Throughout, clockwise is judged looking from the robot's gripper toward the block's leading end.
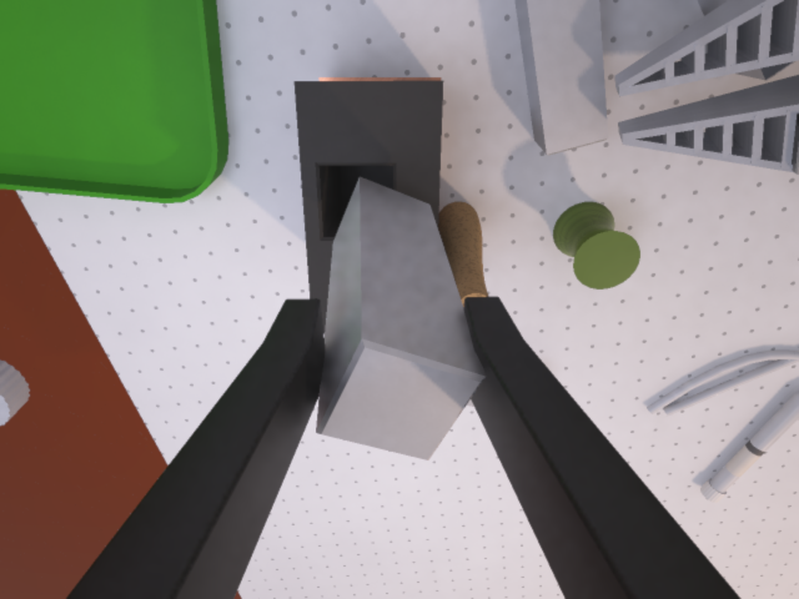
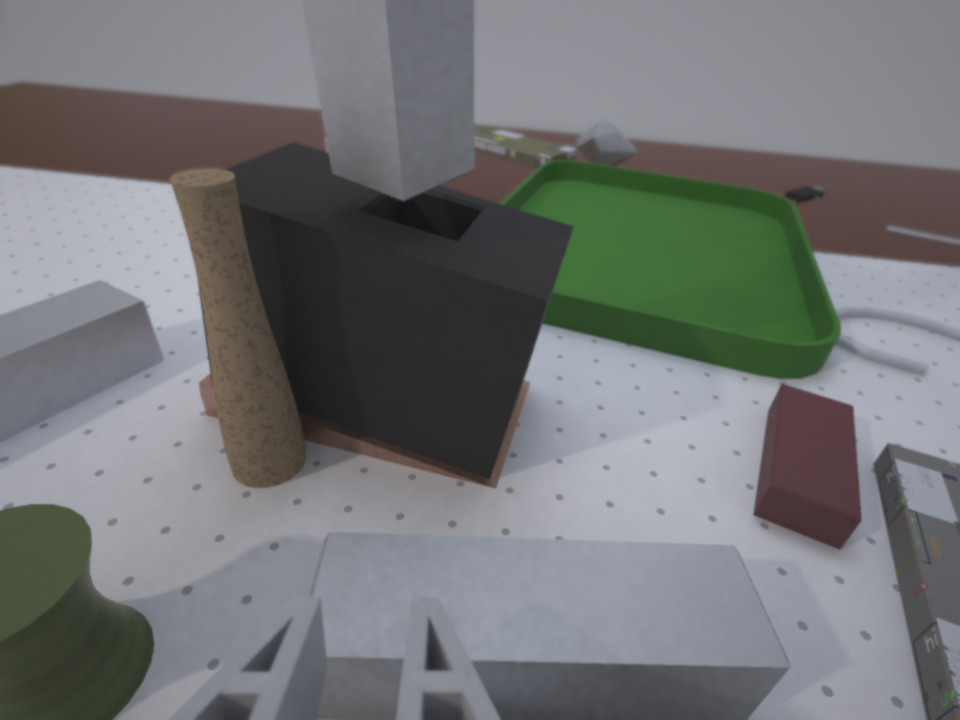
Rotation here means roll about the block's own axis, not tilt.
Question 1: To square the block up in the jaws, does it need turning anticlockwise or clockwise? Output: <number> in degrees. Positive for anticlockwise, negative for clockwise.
23.6
